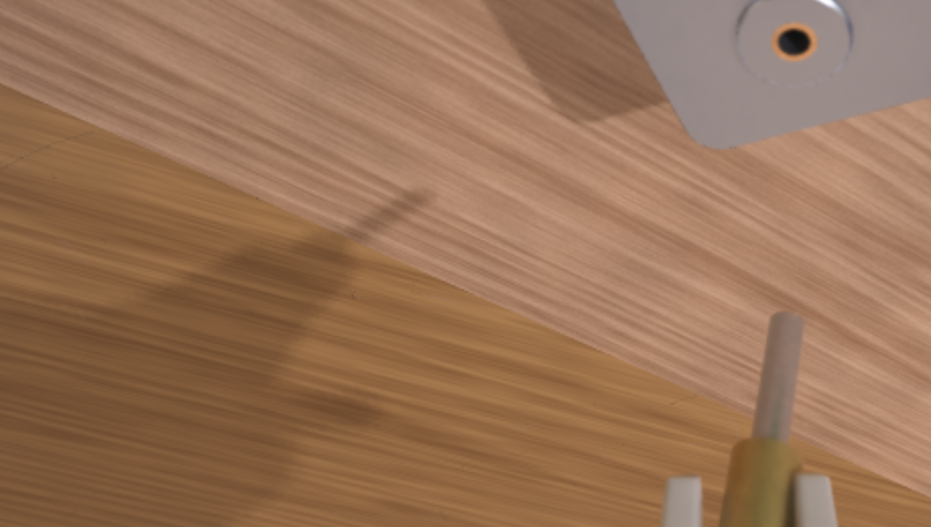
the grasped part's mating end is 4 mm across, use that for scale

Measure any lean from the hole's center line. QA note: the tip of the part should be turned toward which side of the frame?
Left
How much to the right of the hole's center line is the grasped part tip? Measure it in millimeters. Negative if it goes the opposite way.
1
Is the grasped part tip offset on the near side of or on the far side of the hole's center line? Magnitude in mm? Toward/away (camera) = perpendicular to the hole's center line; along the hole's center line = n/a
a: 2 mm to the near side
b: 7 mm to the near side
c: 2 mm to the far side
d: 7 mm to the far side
d
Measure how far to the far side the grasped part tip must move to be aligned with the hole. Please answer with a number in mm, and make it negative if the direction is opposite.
-7
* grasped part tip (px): (787, 318)
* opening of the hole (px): (794, 42)
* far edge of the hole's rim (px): (793, 55)
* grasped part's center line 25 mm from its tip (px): (758, 518)
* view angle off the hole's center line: 37.0°
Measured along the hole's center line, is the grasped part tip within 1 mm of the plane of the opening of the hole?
no
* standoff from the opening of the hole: 42 mm
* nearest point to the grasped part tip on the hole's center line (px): (783, 279)
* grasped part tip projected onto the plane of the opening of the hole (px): (797, 82)
